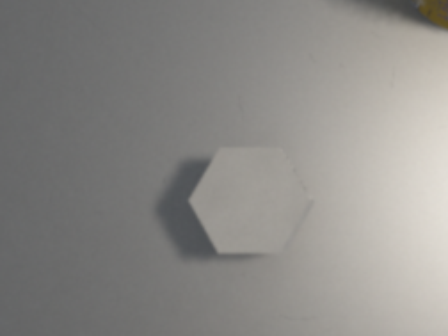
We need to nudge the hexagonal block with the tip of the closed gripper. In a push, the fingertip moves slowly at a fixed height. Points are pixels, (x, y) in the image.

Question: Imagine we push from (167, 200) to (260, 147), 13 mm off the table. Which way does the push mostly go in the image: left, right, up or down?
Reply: right

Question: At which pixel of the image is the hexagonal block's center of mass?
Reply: (255, 201)

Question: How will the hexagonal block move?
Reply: It slides, and turns clockwise by about 60° (seen from above).
